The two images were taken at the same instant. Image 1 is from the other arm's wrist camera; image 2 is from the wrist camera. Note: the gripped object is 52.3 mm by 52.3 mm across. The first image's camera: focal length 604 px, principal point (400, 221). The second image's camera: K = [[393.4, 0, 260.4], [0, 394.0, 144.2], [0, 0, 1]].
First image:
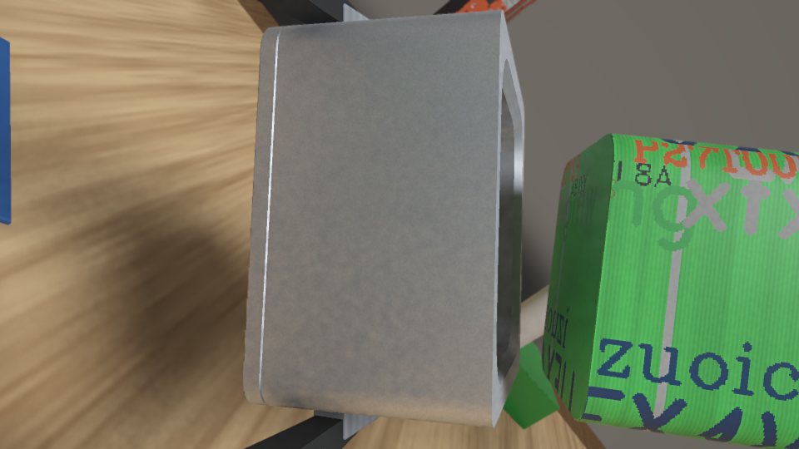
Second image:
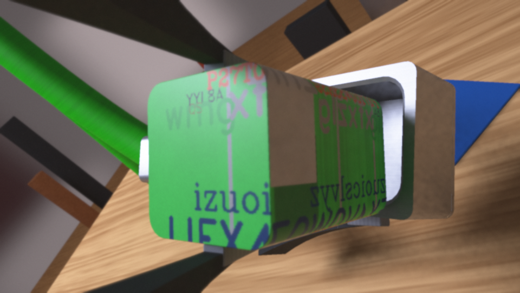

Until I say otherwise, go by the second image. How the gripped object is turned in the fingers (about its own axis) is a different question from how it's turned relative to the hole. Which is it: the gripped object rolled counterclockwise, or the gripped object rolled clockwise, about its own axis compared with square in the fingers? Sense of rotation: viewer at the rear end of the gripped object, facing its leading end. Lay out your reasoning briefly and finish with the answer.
Across its leading end, its midline runs from (328, 103) to (333, 212)
Square in the fingers, that would run from (330, 103) to (331, 212)
So it's rolled about 2° counterclockwise
So: counterclockwise
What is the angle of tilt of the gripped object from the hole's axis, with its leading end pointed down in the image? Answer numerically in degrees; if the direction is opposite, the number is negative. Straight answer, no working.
-4
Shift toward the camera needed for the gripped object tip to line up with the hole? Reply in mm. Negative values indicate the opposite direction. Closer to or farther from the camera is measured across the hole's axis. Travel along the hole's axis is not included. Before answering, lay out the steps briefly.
The second image: leading end at (331, 157), hole at (346, 141)
The first image: leading end at (570, 270), hole at (512, 227)
Let g be the gap along the axis, d the offset away from the second image's camera, and s the offset downward in the second image
s ≈ 8.9 mm
In the second image it looks 5.5 mm out along the axis: 0.59 g + 0.81 d - 0.03 s = 5.5
In the first image it looks 12.3 mm out along the axis: 1.0 g - 0.07 d - 0.02 s = 12.3
Solving: g = 12.3 mm, d = -1.9 mm
So: -1.9
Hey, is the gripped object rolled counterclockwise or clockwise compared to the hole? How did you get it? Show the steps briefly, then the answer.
Across its leading end, its midline runs from (328, 103) to (333, 212)
Matched to the hole, that would run from (330, 103) to (331, 212)
So it's rolled about 2° counterclockwise
So: counterclockwise
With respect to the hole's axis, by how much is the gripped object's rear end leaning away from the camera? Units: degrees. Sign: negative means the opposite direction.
-11
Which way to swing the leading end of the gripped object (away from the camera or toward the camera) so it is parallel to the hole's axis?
toward
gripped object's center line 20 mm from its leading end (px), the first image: (667, 282)
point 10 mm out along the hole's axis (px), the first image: (559, 228)
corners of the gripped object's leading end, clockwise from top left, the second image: (284, 109), (382, 96), (387, 215), (287, 210)
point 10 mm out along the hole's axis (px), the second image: (334, 139)
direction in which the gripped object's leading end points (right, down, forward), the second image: [0.61, 0.03, 0.79]
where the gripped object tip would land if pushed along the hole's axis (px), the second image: (346, 159)
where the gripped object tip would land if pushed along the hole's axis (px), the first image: (511, 268)
